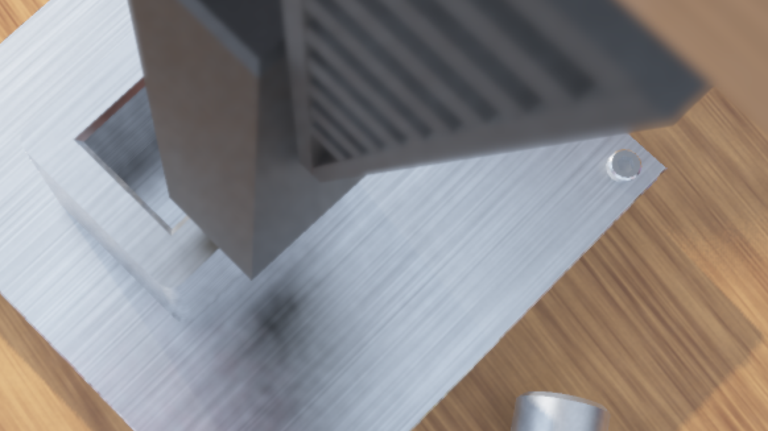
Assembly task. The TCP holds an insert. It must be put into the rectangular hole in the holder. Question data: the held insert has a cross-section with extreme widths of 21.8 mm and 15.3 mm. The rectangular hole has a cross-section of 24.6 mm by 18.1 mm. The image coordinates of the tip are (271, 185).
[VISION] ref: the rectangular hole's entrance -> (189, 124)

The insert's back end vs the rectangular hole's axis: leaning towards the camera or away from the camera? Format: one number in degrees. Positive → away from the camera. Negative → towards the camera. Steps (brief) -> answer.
If it were straight, the insert would be seen about 19° from end-on
It's seen about 21° from end-on
Its back end leans 21 - 19 = 2° away from the camera, so its tip points towards the camera
Answer: 2
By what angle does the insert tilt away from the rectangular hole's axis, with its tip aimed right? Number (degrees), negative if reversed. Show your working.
Tip at (271, 185)
30 mm back along its center line: (279, 77)
If it were straight, that would be at (272, 84)
The difference has a component of 8.5 px right
At about 9.99 px/mm, that's 8.5 / 9.99 = 0.9 mm
Its back end leans asin(0.9 / 30) = 2° that way, so its tip points left
Answer: -2
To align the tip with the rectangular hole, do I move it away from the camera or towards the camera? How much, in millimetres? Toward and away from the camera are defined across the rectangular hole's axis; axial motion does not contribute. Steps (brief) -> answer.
Tip at (271, 185), rectangular hole at (189, 124)
Gap along the axis ≈ 9.4 mm
Pushed straight in, it lands at (271, 208)
Its miss has a component of 91.5 px towards the camera
Scale that way ≈ 6.75 px/mm
Offset = 91.5 / 6.75 = 13.6 mm
Answer: away, 13.6 mm
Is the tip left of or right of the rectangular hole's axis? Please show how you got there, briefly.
Tip at (271, 185), rectangular hole at (189, 124)
Gap along the axis ≈ 9.4 mm
Pushed straight in, it lands at (271, 208)
Its miss has a component of 71.8 px right
Scale that way ≈ 7.1 px/mm
Offset = 71.8 / 7.1 = 10.1 mm
Answer: right
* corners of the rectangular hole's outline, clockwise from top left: (82, 139), (207, 26), (296, 110), (171, 227)
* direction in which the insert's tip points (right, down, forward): [-0.04, 0.20, 0.98]
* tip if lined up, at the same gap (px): (184, 96)
